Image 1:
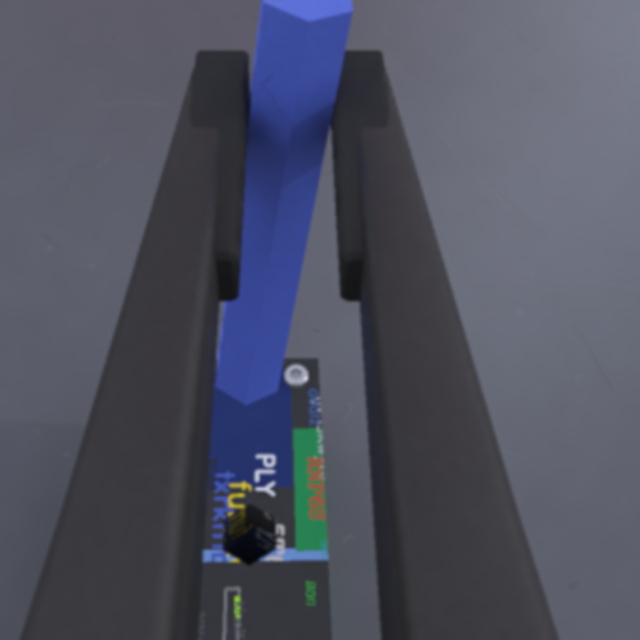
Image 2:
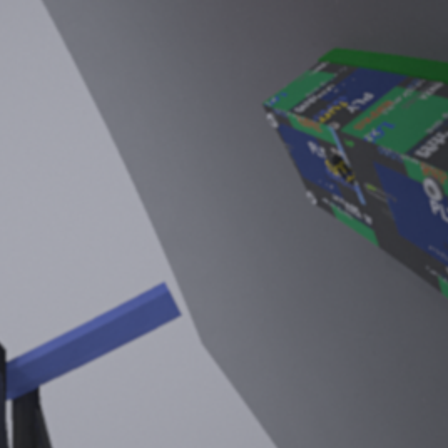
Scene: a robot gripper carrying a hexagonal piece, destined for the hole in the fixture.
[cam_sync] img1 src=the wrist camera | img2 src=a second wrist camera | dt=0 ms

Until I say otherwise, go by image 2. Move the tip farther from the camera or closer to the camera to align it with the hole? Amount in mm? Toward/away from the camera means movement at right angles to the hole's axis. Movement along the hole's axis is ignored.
farther, 5.3 mm
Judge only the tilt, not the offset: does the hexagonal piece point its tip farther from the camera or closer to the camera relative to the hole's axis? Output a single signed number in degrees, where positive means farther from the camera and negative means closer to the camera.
3
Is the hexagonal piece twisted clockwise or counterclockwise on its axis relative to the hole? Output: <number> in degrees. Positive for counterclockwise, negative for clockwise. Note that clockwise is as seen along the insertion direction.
-1
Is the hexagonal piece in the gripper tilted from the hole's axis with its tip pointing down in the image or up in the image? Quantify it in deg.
down, 6°
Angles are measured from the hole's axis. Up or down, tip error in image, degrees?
Down 6°
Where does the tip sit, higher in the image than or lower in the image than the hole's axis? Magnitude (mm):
lower, 1.5 mm
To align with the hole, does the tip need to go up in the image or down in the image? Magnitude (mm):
up, 1.5 mm
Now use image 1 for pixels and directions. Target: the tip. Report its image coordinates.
(247, 373)
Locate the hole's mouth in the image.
(249, 534)
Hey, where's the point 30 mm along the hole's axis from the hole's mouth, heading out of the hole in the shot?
(245, 458)
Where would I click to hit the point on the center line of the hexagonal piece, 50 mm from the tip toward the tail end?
(285, 135)
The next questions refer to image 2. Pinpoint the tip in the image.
(173, 298)
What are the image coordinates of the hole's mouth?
(343, 168)
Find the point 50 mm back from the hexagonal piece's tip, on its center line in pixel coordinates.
(21, 374)
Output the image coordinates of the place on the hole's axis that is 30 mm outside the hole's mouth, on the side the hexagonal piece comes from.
(267, 225)
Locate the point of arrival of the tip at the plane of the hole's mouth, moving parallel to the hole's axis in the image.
(350, 169)
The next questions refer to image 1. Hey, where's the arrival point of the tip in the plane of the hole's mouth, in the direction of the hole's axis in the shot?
(256, 560)
